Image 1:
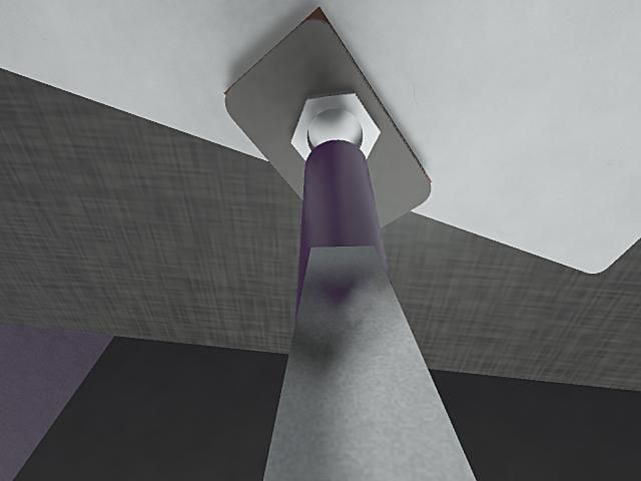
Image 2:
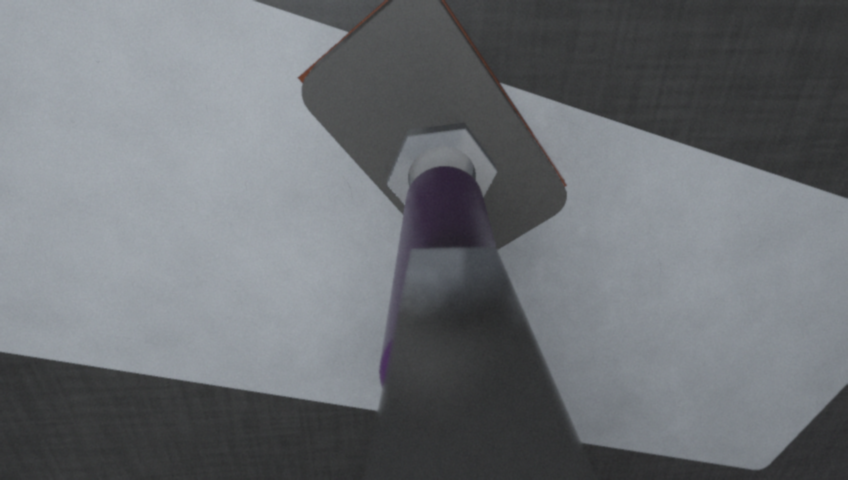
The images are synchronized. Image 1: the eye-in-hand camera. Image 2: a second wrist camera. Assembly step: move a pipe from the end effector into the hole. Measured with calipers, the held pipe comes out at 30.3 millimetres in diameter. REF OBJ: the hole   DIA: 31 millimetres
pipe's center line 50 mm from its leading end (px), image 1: (340, 234)
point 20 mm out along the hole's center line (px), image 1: (335, 149)
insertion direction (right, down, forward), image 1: [0.03, -0.54, 0.84]
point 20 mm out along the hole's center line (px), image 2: (444, 199)
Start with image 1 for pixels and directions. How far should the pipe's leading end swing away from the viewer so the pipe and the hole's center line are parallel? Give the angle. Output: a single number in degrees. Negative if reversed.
8
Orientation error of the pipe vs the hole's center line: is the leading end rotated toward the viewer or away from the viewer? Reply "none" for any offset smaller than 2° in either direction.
toward
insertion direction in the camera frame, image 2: [-0.01, -0.54, 0.84]
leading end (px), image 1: (336, 168)
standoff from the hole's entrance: 33.1 mm
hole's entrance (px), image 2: (442, 178)
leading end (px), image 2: (444, 203)
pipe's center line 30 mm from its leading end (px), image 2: (445, 235)
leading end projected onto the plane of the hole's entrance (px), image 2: (441, 168)
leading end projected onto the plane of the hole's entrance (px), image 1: (335, 146)
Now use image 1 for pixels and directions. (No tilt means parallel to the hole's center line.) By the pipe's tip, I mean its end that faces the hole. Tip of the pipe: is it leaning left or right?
Left.
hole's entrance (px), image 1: (335, 137)
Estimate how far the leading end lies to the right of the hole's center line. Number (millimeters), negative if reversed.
0.4
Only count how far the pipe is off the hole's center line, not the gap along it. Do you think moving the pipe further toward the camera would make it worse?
No
